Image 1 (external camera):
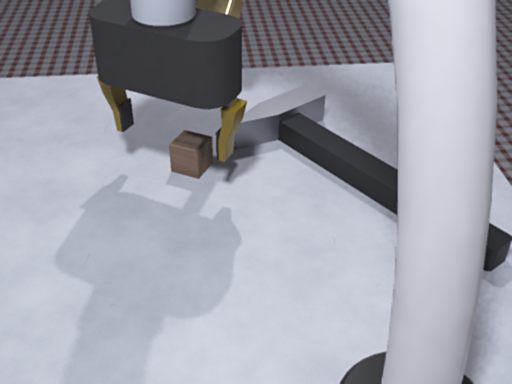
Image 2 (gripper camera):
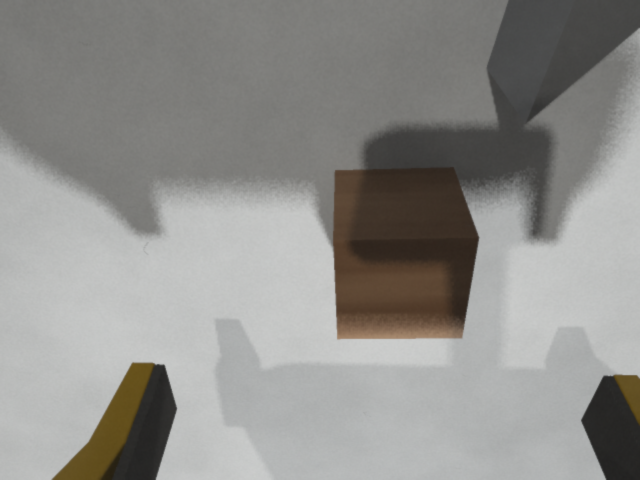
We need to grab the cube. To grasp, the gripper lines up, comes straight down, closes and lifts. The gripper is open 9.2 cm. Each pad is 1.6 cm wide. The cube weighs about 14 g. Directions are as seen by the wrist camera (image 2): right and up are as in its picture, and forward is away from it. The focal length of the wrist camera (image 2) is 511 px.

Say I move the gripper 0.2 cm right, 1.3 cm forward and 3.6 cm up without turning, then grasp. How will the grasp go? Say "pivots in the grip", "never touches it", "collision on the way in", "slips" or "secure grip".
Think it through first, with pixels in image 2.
Open fingertips: (194, 224) and (569, 231)
Their height above the table: 0.6 cm
Way in: clear.
The fingers overlap it by 2.2 cm from their tips.
Width at the pads: 2.8 cm
Once gripped, the pads press on it head-on.
Weight: about 14 g
Center of mass: (396, 251), 0.1 cm horizontally from the middle of where it's gripped
The pads can hold that.
Answer: secure grip

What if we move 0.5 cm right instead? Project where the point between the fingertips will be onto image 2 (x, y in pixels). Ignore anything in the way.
(403, 392)
